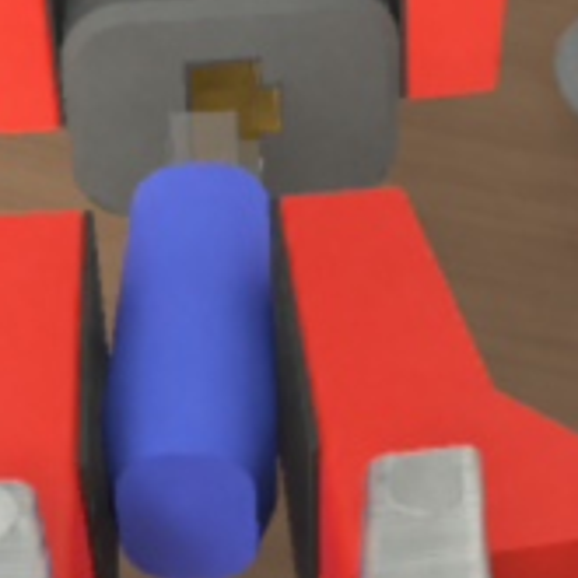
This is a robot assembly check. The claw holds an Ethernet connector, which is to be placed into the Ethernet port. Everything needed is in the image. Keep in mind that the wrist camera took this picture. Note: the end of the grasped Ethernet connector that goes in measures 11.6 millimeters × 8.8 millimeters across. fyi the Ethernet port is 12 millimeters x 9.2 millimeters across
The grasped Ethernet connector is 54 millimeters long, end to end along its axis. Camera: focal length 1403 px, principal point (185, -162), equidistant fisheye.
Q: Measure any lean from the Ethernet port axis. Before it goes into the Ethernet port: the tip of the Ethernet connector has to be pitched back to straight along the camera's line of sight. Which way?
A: Toward the lens
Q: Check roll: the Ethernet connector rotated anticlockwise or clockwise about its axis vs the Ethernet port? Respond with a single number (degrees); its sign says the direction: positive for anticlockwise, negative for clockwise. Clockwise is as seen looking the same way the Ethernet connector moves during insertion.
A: 0
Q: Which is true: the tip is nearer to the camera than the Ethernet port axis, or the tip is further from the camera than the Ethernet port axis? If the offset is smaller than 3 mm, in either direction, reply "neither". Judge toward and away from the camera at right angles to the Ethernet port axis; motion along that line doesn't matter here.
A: neither
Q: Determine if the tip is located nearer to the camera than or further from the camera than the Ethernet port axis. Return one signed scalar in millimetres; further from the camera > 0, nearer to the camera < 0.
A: +2.3
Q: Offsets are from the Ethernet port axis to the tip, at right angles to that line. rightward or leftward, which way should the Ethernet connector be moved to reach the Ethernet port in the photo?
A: rightward
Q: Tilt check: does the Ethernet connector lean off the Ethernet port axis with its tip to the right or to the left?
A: right
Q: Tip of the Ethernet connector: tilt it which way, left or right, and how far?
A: 4° to the left
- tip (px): (206, 161)
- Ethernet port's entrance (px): (224, 113)
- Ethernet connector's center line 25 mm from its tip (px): (199, 297)
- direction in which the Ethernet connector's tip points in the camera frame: [0.04, -0.26, 0.97]
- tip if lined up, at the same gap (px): (228, 140)
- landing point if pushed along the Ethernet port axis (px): (203, 134)
